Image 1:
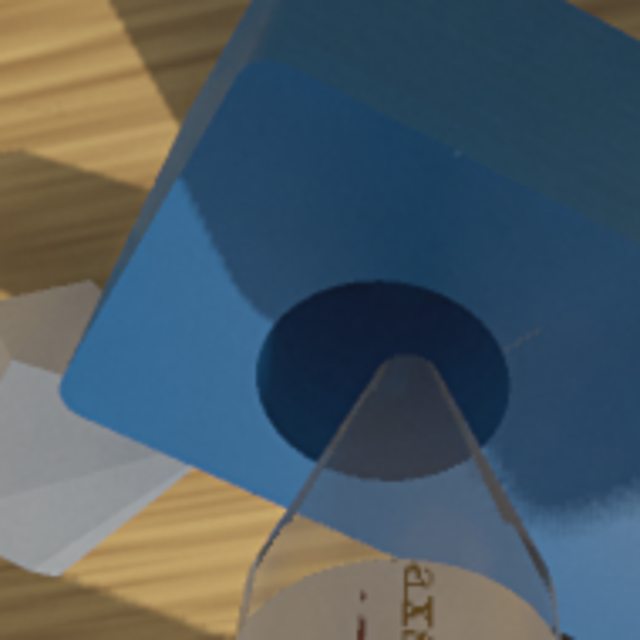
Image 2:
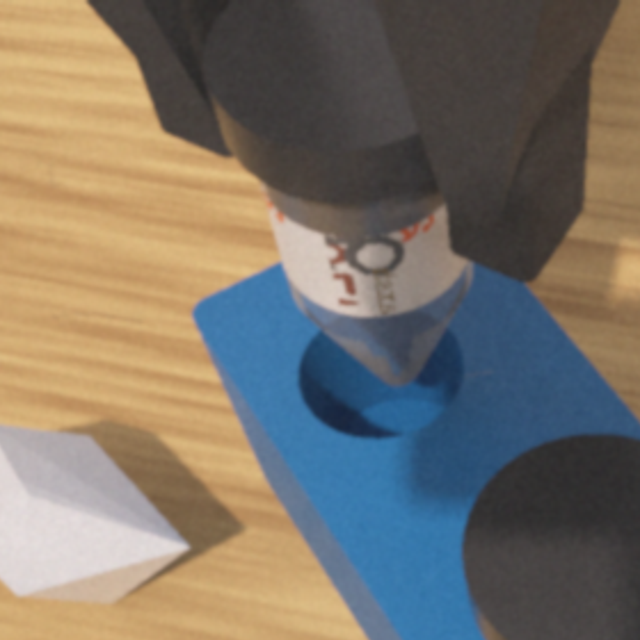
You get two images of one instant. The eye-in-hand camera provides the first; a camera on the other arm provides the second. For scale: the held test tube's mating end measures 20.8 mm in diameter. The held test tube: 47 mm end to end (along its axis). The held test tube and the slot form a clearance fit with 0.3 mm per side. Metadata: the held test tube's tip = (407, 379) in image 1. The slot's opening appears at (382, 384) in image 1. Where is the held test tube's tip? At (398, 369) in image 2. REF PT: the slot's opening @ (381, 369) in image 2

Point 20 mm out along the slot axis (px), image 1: (356, 634)
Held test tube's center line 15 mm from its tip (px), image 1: (401, 554)
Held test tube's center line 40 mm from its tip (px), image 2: (354, 116)
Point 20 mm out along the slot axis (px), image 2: (354, 259)
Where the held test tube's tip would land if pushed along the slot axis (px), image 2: (398, 370)
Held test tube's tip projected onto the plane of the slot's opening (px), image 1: (407, 376)
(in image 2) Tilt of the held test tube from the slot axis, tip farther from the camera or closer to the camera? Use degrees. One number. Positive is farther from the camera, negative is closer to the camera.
1
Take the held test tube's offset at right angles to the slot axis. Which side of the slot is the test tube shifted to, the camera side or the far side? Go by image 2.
The camera side, 0.7 mm.
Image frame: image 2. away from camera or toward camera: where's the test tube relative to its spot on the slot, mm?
toward camera, 0.7 mm
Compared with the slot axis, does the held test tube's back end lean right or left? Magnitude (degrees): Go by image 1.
Right, 2°
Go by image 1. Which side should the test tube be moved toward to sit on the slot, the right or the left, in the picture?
left
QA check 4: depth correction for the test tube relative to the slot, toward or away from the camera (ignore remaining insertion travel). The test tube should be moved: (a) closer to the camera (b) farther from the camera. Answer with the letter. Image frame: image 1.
b
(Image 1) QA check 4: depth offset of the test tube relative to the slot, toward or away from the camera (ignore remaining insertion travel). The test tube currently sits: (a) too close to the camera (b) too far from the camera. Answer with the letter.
a
